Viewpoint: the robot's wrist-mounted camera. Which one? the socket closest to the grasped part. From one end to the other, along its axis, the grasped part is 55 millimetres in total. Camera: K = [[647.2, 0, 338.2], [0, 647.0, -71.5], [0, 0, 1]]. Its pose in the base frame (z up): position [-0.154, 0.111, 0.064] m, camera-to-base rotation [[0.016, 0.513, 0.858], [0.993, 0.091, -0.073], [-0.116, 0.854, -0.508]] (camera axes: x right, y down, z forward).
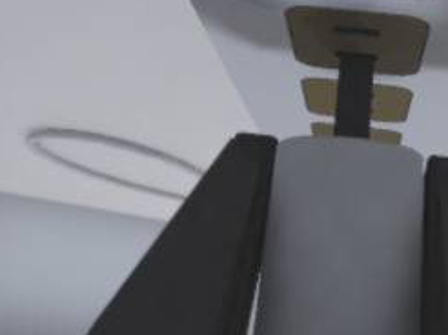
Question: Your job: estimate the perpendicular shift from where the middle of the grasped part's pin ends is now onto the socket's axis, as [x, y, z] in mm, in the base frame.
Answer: [-5.1, -0.3, 0.0]

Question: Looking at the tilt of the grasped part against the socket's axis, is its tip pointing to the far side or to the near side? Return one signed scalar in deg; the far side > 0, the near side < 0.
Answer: 0

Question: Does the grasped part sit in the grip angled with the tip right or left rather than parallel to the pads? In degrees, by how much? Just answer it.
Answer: 2 deg left

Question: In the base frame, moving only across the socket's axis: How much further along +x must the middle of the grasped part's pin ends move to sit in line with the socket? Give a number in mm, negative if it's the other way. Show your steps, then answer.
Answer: Move right ≈ -0.4 mm, along [0.03, 1.00, 0.00]
Move to the far side ≈ -5.1 mm, along [1.00, -0.03, 0.00]
x: -0.4 × 0.03 + -5.1 × 1.0 = -5.1 mm
=> -5.1

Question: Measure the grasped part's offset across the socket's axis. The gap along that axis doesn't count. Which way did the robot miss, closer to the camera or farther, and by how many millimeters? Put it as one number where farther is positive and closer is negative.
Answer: +5.1 mm

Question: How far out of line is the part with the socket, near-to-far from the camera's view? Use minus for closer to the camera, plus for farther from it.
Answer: +5.1 mm

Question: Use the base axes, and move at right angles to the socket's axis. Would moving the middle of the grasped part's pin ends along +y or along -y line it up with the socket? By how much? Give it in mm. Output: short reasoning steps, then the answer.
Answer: Move right ≈ -0.4 mm, along [0.03, 1.00, 0.00]
Move to the far side ≈ -5.1 mm, along [1.00, -0.03, 0.00]
y: -0.4 × 1.0 + -5.1 × -0.03 = -0.2 mm
=> 0.2 mm -y

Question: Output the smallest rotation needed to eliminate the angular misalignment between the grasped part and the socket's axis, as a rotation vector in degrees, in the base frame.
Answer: [2, 0, 0]

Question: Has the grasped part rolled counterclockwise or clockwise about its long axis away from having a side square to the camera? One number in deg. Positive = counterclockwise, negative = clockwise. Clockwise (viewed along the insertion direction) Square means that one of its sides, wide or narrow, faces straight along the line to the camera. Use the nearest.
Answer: 0

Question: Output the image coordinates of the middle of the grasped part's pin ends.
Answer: x=356, y=66

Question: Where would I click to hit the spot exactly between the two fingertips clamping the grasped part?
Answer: x=350, y=168

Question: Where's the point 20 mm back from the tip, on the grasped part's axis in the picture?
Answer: x=348, y=175

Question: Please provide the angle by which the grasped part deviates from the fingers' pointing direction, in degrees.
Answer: 25

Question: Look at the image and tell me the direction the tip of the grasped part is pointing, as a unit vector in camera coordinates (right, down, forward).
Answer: [0.09, -0.86, 0.50]

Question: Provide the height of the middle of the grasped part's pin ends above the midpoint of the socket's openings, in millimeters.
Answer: 2.5

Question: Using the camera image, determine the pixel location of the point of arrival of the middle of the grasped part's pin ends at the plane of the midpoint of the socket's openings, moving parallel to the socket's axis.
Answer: x=357, y=53

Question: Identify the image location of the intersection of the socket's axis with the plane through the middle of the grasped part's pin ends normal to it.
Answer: x=355, y=57

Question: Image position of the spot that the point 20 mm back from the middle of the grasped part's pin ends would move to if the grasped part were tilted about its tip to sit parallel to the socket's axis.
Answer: x=344, y=175
